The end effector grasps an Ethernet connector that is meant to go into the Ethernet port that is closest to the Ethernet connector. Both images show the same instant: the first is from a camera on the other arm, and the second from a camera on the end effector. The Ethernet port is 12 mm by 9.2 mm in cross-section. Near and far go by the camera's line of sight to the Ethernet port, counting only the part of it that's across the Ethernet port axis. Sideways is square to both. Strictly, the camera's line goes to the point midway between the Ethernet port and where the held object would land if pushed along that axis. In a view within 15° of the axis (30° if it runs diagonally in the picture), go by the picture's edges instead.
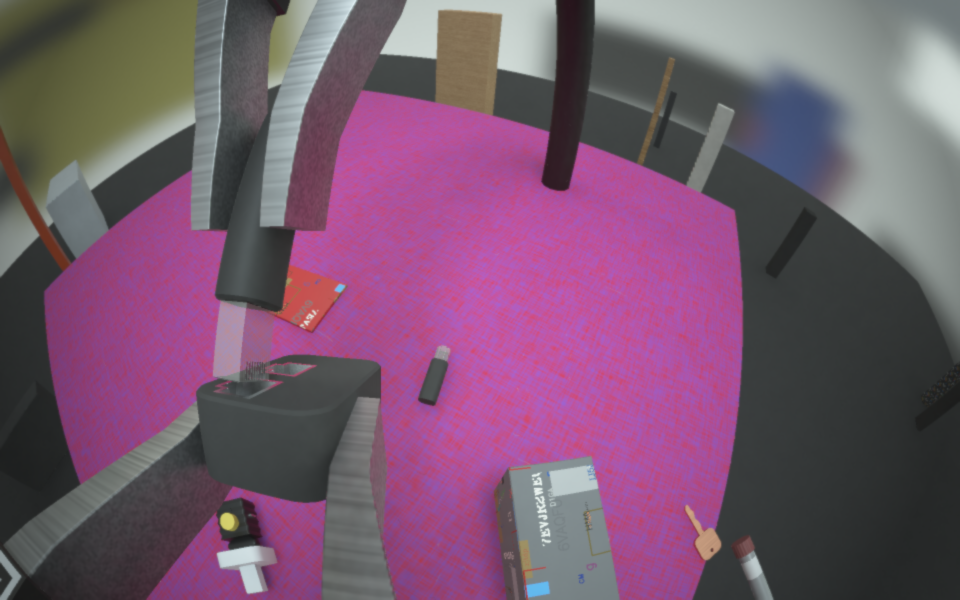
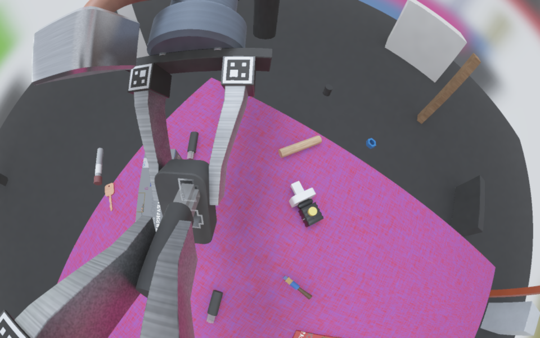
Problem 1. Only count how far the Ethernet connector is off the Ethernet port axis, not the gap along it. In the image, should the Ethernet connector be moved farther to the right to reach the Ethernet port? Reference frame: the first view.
Yes
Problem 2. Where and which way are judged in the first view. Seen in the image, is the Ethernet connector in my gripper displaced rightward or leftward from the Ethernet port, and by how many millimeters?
Leftward, 1.6 mm
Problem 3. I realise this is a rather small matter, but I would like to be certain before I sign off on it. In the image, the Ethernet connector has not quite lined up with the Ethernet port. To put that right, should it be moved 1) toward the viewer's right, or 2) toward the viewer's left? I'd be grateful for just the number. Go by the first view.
1
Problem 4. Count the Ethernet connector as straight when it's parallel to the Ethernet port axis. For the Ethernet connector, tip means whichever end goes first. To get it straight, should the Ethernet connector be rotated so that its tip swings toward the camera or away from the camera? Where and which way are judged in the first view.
Away from the camera
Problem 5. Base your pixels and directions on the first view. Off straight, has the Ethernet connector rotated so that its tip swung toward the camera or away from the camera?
Toward the camera
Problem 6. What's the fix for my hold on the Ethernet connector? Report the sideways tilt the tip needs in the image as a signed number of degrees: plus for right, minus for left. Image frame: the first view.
7°
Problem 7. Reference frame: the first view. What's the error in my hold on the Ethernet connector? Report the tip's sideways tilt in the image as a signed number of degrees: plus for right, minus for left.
-7°
